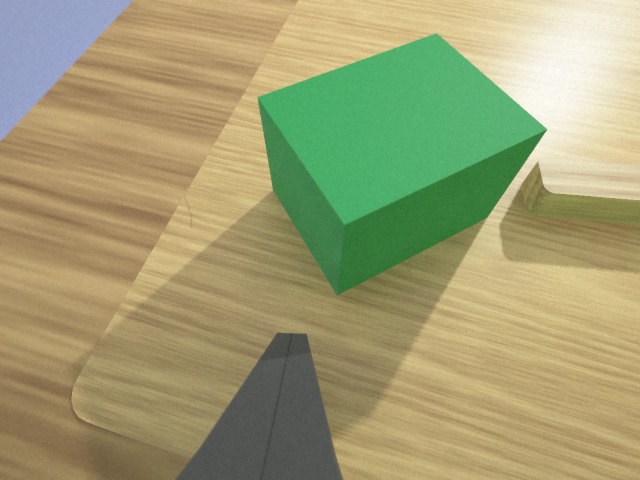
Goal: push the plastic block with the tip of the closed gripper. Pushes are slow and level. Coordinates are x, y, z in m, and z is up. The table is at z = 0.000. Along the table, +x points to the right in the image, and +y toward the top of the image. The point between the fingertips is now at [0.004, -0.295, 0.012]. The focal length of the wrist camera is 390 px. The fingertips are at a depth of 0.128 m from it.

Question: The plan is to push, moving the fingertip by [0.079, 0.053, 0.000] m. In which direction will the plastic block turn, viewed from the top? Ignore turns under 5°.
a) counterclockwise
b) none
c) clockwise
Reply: b
